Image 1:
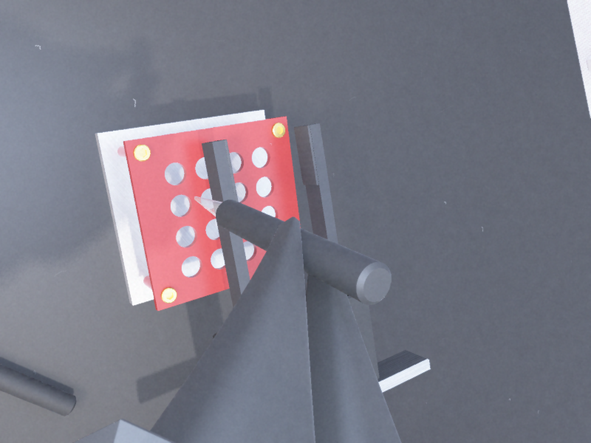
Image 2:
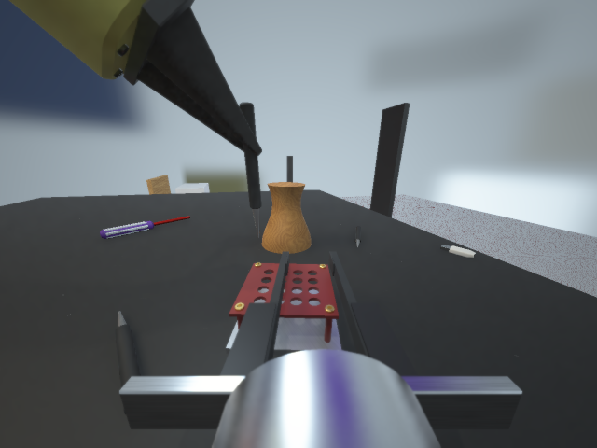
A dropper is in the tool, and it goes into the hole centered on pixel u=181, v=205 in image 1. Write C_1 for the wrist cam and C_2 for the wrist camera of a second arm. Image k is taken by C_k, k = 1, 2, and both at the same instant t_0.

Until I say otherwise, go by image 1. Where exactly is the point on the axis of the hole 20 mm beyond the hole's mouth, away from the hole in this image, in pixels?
[200, 211]
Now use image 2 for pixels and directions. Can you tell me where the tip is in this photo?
[258, 237]
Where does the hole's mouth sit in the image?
[266, 279]
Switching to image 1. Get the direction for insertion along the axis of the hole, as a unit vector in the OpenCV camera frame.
[-0.53, -0.13, 0.84]
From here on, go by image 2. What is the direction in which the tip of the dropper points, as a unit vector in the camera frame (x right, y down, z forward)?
[0.00, 0.92, 0.40]
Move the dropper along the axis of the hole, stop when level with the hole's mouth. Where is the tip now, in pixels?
[260, 274]
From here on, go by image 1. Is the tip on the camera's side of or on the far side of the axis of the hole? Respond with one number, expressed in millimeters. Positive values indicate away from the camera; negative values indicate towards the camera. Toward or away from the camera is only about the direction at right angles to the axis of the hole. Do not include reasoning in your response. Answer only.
-9.3
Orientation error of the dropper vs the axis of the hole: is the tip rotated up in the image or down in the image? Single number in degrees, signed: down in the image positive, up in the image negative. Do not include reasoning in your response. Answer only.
-5
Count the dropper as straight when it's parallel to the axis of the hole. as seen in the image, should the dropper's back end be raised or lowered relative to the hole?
it should be raised.
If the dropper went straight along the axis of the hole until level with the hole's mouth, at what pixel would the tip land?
[162, 190]
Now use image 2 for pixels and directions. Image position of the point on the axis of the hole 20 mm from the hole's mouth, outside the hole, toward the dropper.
[265, 258]
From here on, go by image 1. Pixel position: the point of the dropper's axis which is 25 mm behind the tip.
[226, 212]
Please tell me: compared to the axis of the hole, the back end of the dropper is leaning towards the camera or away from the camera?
away
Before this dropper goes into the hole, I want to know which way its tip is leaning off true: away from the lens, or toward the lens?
Toward the lens
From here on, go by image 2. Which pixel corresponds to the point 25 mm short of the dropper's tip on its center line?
[256, 209]
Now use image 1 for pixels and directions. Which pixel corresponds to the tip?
[195, 198]
